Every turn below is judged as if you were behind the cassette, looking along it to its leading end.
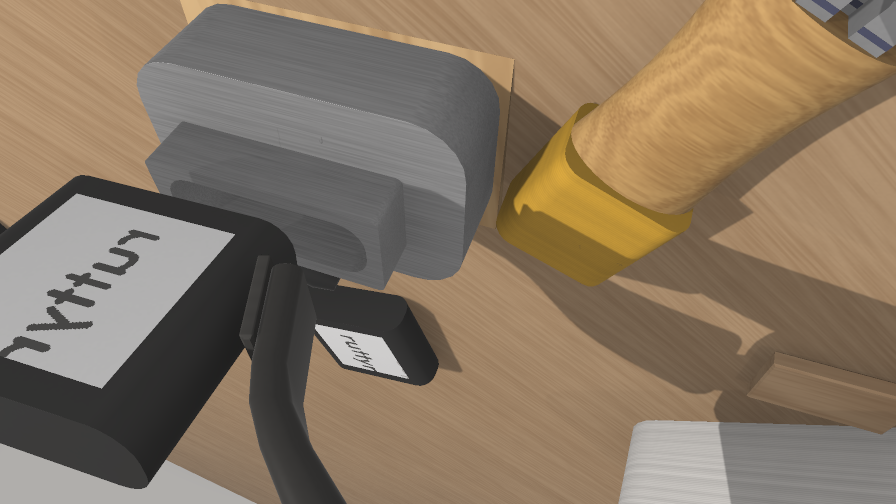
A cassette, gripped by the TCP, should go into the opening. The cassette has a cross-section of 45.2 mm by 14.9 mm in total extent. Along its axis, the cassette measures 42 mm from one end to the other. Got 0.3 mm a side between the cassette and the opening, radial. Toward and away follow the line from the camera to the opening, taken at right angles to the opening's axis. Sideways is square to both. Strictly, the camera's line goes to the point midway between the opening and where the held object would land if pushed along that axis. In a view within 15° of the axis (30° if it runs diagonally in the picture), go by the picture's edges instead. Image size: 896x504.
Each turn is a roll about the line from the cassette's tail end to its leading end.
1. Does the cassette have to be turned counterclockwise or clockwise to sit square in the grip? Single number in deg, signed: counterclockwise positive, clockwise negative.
3.1
